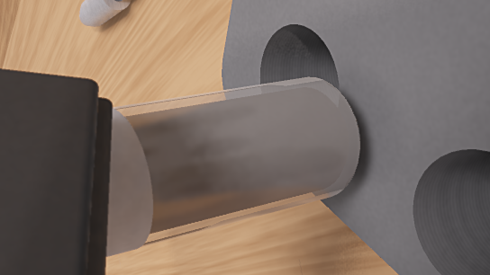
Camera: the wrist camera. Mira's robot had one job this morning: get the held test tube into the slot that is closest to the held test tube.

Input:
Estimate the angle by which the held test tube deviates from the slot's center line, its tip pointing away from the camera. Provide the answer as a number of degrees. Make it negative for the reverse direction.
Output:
3.0

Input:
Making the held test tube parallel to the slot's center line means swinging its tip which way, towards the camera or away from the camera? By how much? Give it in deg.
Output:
Towards, 3.0°

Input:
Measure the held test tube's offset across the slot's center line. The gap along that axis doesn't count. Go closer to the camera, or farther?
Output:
Farther.

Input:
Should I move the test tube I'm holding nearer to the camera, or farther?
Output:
I should move it farther.

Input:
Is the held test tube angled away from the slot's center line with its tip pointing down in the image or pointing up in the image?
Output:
Down

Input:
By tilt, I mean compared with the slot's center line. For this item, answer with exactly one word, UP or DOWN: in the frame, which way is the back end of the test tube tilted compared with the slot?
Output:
UP

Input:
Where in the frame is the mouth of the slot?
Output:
[296, 85]

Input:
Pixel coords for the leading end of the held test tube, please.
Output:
[317, 137]

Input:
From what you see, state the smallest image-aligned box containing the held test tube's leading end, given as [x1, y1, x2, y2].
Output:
[281, 82, 360, 190]

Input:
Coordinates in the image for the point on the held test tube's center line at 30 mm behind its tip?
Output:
[126, 177]

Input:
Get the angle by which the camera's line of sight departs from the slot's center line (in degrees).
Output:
51.9°

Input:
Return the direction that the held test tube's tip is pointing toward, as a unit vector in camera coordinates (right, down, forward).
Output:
[0.89, -0.20, 0.41]

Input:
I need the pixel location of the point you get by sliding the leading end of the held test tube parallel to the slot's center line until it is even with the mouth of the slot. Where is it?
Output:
[335, 132]

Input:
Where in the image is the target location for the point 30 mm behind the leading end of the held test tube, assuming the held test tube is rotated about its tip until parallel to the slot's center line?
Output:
[123, 187]

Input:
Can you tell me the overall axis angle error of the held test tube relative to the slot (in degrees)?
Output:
3.7°
